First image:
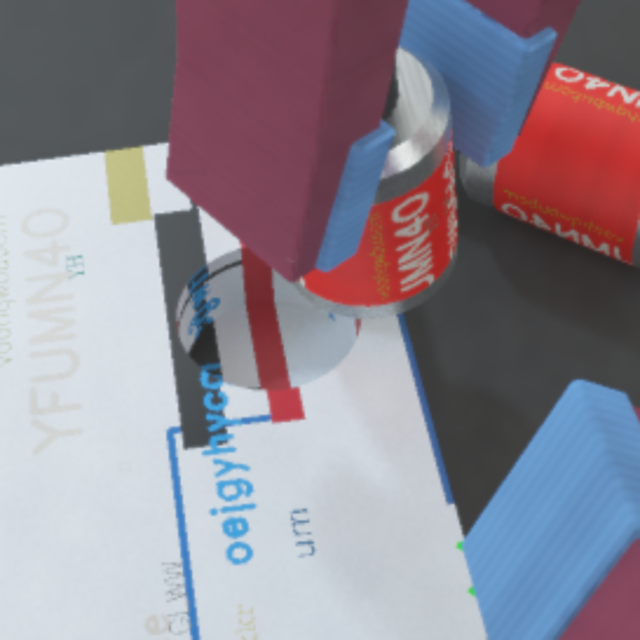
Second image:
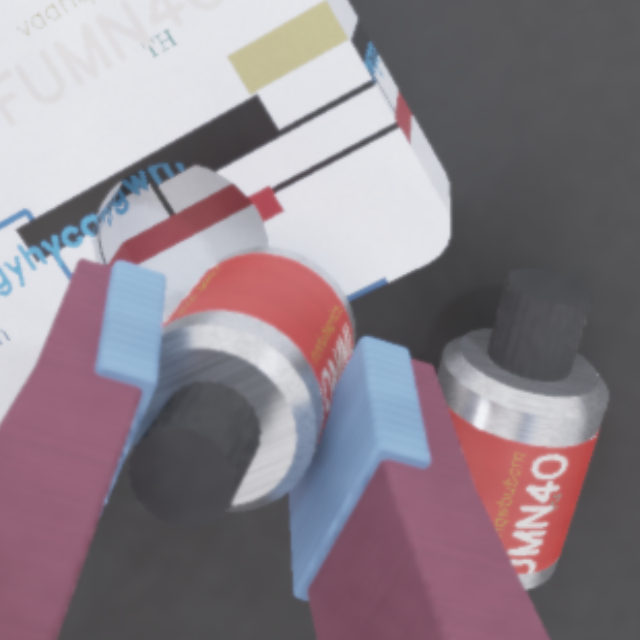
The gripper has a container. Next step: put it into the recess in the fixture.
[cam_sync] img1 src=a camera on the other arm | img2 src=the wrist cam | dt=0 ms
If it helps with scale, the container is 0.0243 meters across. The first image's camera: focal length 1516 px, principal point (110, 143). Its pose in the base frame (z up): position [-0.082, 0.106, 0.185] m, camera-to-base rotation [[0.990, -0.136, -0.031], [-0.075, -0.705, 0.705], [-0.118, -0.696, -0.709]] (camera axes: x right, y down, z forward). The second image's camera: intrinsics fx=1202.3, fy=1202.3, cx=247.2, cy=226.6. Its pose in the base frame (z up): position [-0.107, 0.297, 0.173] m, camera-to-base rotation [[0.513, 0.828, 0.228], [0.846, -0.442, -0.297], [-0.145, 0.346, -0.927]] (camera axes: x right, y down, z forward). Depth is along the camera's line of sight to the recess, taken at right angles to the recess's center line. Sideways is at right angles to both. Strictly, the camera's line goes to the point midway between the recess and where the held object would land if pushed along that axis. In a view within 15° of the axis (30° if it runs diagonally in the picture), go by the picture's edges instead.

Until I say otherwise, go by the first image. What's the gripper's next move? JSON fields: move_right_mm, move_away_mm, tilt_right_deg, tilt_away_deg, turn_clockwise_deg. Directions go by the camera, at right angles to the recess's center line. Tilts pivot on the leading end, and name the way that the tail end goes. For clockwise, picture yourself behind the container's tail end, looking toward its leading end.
{"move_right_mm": -14.4, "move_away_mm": -8.8, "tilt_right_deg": 5, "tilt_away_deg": 4, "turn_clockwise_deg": 0}
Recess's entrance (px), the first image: (268, 314)
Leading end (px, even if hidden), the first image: (369, 254)
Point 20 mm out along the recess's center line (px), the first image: (261, 219)
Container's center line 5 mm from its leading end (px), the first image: (367, 233)
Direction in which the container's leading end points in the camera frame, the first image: [0.20, 0.64, 0.74]
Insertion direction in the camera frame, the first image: [0.12, 0.70, 0.71]
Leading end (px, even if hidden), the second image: (273, 323)
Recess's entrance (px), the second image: (180, 248)
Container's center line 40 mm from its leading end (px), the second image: (195, 454)
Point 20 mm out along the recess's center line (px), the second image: (149, 305)
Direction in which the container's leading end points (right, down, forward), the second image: [0.24, -0.29, 0.93]
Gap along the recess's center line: 0.0019 m
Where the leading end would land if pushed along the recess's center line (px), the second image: (275, 317)
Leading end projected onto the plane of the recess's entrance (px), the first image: (369, 263)
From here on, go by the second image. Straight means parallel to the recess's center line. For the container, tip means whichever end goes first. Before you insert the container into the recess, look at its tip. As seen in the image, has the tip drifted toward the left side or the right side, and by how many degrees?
The right side, 6 degrees
